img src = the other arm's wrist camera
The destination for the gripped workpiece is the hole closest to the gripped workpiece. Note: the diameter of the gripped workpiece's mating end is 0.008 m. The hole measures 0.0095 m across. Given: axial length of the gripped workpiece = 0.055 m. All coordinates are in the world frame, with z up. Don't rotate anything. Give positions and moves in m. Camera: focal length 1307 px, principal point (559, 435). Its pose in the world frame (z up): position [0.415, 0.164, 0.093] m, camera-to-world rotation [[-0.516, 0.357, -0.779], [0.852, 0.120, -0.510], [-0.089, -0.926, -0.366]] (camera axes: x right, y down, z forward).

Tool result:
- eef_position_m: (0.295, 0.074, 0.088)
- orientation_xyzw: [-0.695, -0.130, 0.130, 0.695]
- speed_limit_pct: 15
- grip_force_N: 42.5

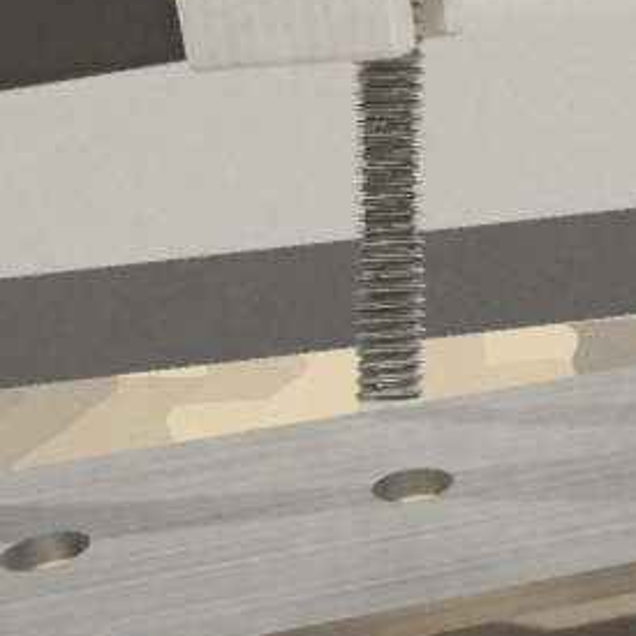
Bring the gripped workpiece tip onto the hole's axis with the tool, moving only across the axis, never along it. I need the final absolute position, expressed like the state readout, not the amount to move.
(0.295, 0.075, 0.088)

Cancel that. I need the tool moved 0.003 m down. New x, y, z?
(0.295, 0.074, 0.085)
